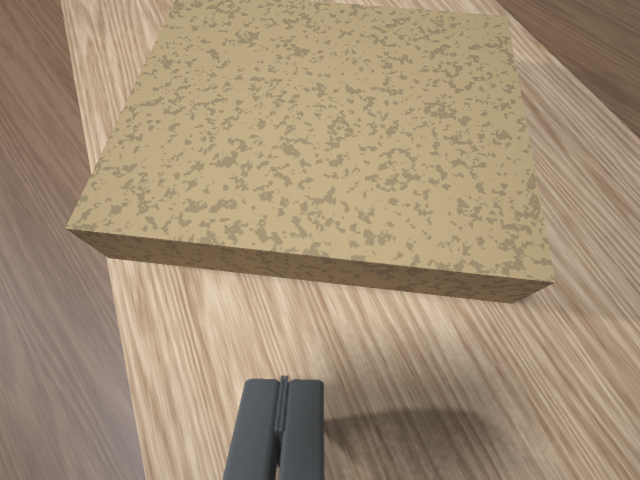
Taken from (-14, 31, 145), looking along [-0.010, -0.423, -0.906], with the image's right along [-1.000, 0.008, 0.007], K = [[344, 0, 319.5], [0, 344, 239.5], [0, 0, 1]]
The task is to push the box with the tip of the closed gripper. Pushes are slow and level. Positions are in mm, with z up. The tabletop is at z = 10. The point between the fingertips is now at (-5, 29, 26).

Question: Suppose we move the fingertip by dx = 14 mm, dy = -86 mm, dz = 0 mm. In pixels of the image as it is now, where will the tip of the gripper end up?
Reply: (260, 171)

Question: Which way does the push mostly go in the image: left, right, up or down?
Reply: up

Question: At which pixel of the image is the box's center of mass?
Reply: (324, 126)

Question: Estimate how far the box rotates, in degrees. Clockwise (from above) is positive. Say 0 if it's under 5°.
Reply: 10
